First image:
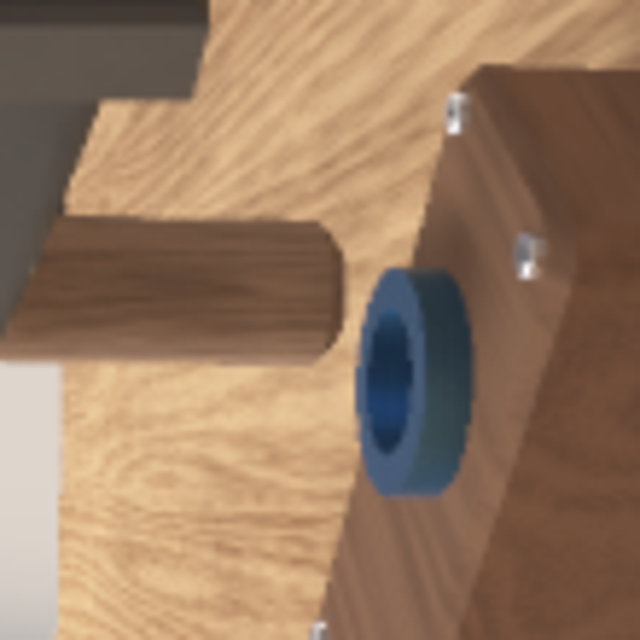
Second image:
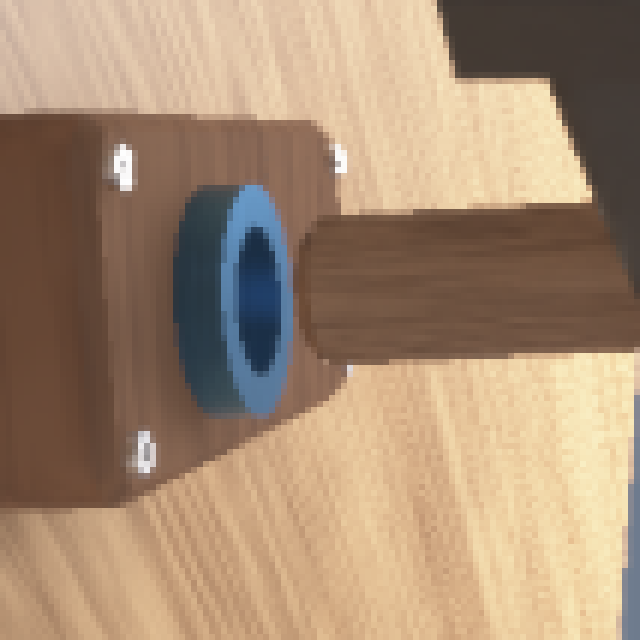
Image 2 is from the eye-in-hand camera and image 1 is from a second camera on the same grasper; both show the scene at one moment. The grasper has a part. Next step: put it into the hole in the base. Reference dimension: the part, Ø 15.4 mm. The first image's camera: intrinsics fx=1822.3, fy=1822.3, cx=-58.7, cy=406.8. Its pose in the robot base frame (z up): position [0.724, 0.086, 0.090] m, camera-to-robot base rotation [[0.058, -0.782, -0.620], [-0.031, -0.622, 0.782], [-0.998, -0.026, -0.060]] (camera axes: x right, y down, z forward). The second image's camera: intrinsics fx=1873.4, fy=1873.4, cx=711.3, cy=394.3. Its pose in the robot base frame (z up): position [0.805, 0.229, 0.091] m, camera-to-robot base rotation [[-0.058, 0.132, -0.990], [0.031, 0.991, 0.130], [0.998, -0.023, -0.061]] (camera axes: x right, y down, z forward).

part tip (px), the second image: (310, 292)
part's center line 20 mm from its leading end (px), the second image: (503, 282)
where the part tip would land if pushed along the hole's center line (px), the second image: (221, 294)
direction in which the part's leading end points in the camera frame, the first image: [1.00, 0.01, 0.08]
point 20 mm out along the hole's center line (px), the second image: (440, 296)
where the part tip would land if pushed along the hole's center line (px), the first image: (417, 296)
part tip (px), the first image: (331, 293)
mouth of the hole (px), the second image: (259, 300)
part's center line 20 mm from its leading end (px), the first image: (143, 290)
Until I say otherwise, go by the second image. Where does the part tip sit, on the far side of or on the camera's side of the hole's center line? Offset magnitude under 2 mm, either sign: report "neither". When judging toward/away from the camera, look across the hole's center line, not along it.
camera's side
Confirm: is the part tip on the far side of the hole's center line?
no
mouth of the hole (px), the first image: (388, 381)
